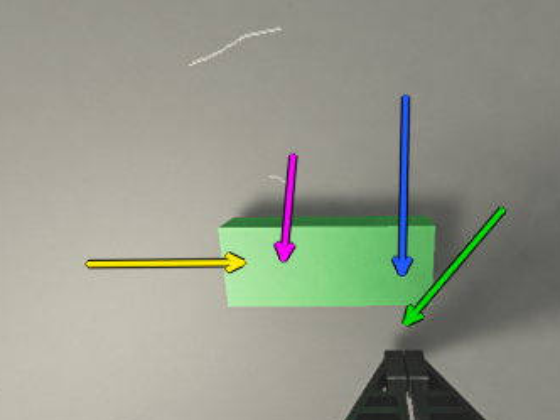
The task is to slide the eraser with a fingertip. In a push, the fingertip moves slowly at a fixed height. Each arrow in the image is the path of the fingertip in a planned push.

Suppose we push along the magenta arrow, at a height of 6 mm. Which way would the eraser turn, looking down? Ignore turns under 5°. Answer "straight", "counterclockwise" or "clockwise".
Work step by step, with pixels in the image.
The push goes from [293, 156] to [283, 258].
In the image, it goes mostly down.
The center of mass is at [330, 260].
The push's line passes left of the center of mass.
Pushing down, left of the center of mass, turns it counterclockwise.
Answer: counterclockwise
